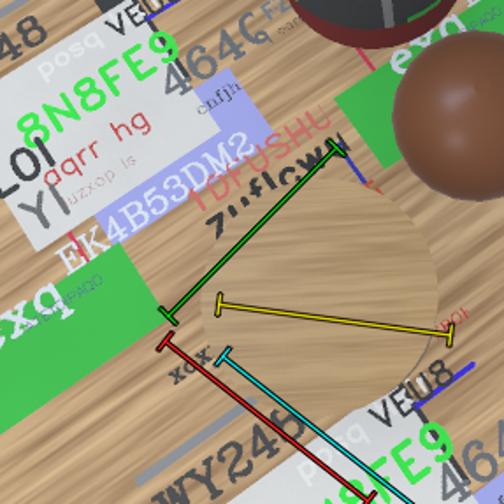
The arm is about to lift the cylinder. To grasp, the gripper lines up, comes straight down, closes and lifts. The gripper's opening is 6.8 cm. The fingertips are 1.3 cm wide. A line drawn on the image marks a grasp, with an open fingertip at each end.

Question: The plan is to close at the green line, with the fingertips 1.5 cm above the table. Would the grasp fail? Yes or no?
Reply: Yes
